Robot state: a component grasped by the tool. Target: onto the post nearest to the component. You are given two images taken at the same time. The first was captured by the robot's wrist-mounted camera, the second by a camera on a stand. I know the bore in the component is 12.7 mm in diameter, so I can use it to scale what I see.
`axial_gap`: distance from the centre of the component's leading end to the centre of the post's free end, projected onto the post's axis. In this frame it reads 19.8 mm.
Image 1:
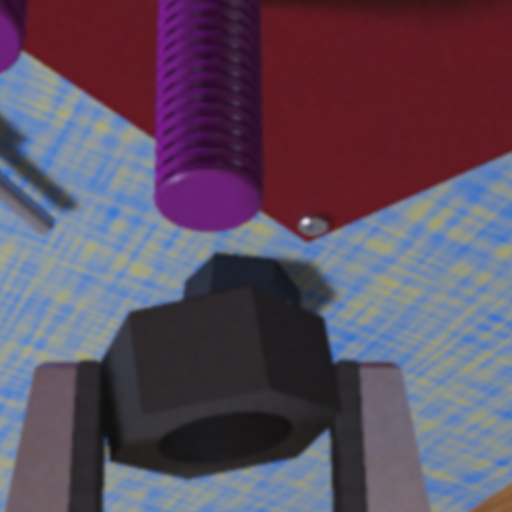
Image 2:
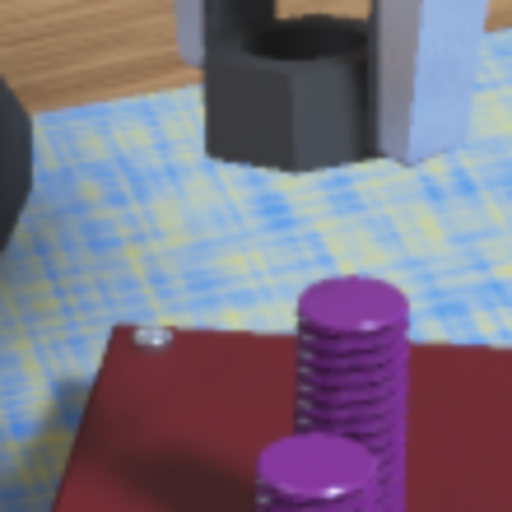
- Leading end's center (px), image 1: [209, 339]
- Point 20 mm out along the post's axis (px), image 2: [357, 121]
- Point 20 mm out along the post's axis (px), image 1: [208, 372]
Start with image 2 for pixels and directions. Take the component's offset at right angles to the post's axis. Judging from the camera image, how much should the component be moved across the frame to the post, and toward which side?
5 mm toward the right
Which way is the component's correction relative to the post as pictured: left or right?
Right
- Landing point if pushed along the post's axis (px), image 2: [305, 319]
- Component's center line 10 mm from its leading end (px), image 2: [304, 44]
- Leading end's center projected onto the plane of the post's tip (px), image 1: [209, 167]
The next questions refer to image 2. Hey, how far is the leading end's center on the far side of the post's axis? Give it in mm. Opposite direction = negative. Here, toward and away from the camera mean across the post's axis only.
-4
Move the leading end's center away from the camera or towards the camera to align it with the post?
Away
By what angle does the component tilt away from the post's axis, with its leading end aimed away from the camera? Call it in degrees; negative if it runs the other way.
-8
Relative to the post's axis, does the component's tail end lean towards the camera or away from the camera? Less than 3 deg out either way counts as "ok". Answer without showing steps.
Away
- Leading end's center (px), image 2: [308, 141]
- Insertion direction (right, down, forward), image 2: [-0.03, 0.96, 0.27]
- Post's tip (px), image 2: [353, 299]
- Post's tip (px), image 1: [208, 204]
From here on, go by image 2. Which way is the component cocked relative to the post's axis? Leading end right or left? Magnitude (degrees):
4 deg right
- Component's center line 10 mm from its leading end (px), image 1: [225, 436]
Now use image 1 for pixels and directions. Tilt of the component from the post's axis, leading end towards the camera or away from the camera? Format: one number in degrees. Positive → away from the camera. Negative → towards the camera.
-3
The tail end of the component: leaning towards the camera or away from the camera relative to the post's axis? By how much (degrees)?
3 deg away
